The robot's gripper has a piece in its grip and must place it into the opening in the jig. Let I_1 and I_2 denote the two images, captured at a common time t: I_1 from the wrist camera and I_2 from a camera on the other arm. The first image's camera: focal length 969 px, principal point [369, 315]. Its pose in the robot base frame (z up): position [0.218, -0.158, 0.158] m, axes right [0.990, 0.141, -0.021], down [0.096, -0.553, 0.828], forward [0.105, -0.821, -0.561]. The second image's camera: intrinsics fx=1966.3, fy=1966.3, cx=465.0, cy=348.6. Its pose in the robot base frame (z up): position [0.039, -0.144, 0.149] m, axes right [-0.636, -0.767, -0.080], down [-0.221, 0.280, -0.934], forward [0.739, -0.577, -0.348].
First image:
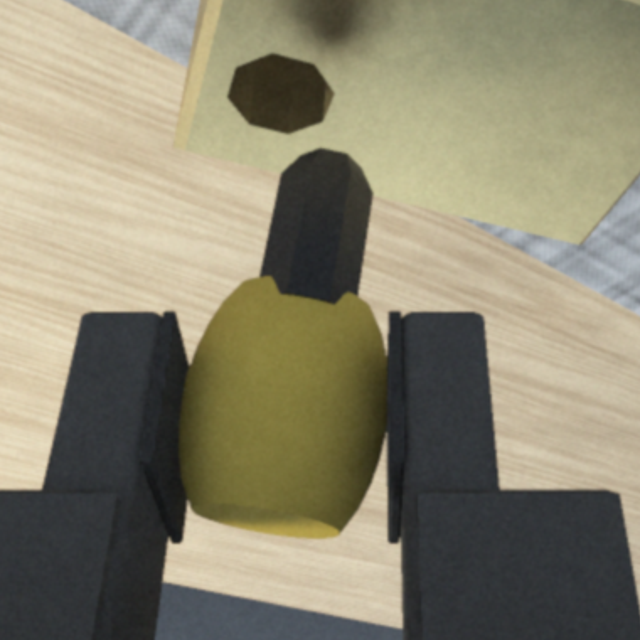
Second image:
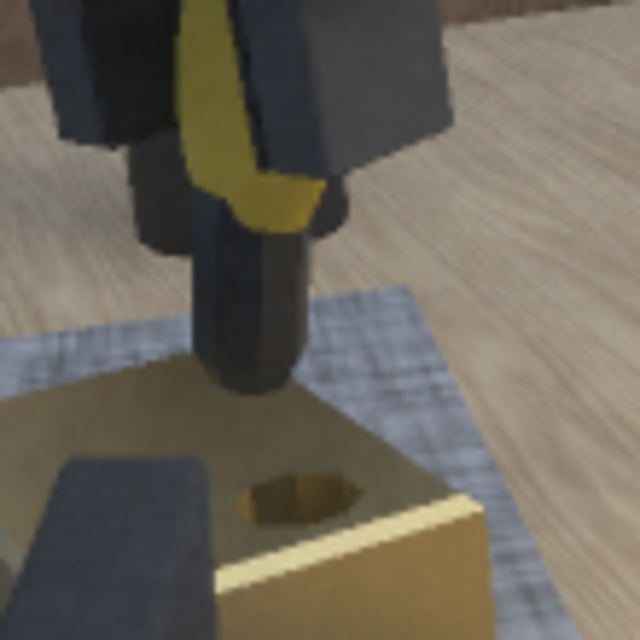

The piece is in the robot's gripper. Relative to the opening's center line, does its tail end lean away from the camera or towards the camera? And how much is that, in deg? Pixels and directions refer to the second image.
Towards, 1 deg
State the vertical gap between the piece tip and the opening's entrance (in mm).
12.9 mm
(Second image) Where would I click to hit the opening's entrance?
[297, 499]
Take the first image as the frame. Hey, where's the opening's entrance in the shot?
[280, 95]
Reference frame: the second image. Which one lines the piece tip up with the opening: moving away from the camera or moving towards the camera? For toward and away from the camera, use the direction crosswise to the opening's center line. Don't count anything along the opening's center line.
Towards
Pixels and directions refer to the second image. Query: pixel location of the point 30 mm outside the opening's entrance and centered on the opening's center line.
[268, 254]
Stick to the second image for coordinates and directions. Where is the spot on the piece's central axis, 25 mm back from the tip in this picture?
[253, 174]
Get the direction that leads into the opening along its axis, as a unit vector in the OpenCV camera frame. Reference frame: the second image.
[0.08, 0.93, 0.35]
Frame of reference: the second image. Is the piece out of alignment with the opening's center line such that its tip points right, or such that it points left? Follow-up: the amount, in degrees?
Left, 8 deg
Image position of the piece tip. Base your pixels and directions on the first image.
[329, 169]
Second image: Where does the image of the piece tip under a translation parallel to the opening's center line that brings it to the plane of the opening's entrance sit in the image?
[262, 481]
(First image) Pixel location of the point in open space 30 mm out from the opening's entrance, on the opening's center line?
[263, 262]
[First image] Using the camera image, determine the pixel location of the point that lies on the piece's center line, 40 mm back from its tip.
[280, 441]
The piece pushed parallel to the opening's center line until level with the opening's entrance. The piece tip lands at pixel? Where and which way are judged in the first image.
[333, 102]
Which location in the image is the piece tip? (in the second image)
[249, 381]
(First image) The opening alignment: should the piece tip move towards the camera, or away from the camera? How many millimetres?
Towards, 0.4 mm
